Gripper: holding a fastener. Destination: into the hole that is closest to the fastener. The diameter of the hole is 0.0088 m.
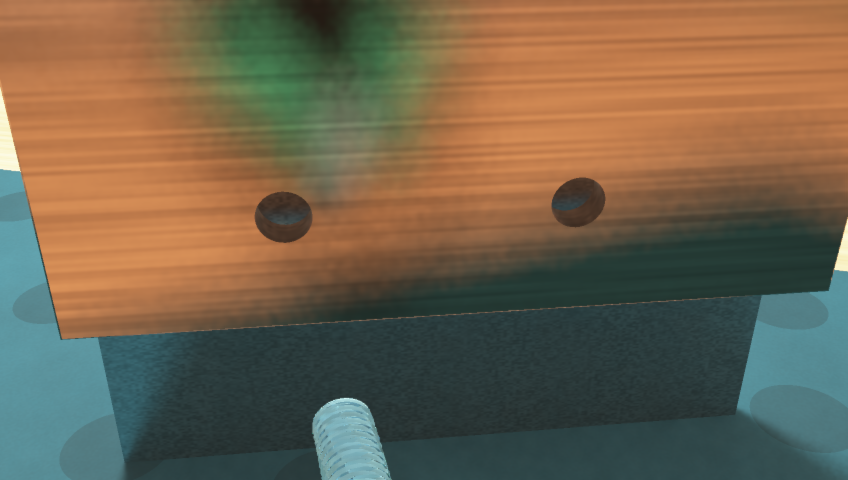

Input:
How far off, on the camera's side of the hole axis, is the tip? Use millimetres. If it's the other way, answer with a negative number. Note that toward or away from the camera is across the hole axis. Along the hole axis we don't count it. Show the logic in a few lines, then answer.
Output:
Tip at (342, 421), hole at (283, 217)
Gap along the axis ≈ 33.1 mm
Pushed straight in, it lands at (334, 287)
Its miss has a component of 70.4 px farther from the camera
Scale that way ≈ 5.52 px/mm
Offset = 70.4 / 5.52 = 12.8 mm
Answer: -12.8
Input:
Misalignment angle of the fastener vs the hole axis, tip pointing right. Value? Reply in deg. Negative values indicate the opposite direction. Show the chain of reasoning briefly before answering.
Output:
Tip at (342, 421)
10 mm back along its center line: (355, 474)
If it were straight, that would be at (345, 476)
The difference has a component of 10.4 px right
At about 8.44 px/mm, that's 10.4 / 8.44 = 1.2 mm
Its back end leans asin(1.2 / 10) = 7° that way, so its tip points left
Answer: -7
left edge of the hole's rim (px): (254, 217)
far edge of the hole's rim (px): (284, 242)
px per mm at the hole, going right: 6.6
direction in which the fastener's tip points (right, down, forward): [-0.24, -0.46, 0.86]
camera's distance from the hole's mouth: 13.5 cm
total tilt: 7°
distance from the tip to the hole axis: 15.0 mm
